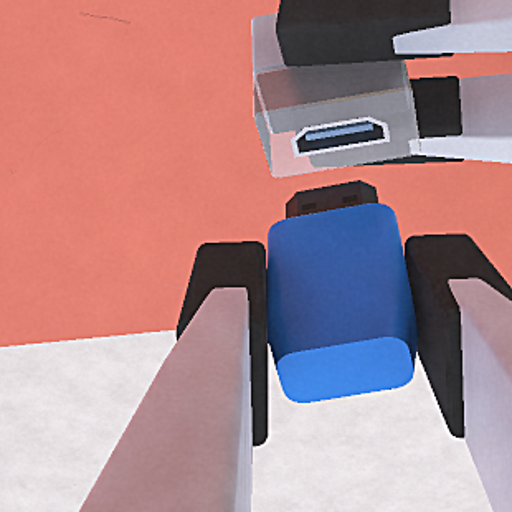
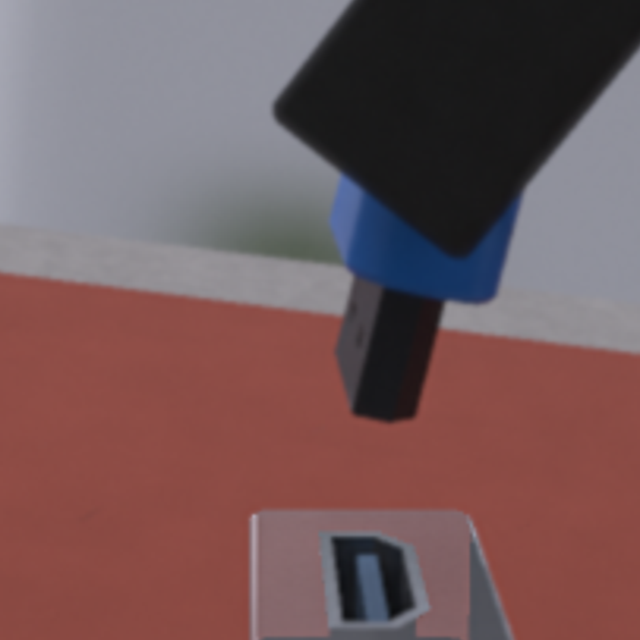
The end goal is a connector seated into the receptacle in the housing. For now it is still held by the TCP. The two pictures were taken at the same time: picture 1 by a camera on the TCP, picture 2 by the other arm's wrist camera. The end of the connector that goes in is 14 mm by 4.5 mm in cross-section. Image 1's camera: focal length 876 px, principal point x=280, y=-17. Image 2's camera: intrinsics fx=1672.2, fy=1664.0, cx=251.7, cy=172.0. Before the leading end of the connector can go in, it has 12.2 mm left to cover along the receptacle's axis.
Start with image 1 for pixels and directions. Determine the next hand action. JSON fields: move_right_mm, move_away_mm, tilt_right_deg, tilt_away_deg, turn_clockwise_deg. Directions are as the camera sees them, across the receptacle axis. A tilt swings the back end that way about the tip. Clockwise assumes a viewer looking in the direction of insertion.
{"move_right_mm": 2.5, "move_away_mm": -0.1, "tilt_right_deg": 1, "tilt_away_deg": 13, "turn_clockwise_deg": 2}
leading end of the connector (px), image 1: x=331, y=196
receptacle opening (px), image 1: x=339, y=135
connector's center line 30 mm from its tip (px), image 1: x=343, y=351
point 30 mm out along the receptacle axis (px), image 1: x=361, y=297
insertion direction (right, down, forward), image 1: [-0.05, -0.60, 0.80]
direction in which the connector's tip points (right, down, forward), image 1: [0.00, -0.41, 0.91]
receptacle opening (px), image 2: x=372, y=577
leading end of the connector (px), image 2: x=373, y=391
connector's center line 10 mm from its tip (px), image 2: x=409, y=250
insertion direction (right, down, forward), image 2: [0.00, 0.99, 0.16]
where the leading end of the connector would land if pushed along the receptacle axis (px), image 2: x=371, y=562
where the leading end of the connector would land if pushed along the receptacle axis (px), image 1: x=324, y=137
